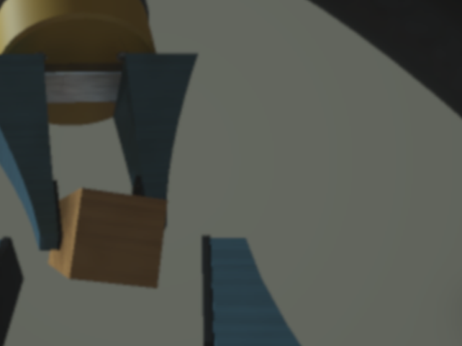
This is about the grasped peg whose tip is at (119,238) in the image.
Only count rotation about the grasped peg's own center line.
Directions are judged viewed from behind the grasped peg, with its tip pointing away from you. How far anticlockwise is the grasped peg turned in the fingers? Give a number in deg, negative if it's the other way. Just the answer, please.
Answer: 12
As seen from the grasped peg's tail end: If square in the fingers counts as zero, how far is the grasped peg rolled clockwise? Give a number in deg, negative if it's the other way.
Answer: -12
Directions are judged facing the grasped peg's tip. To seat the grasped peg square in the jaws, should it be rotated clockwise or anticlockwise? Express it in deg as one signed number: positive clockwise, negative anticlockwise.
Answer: -12
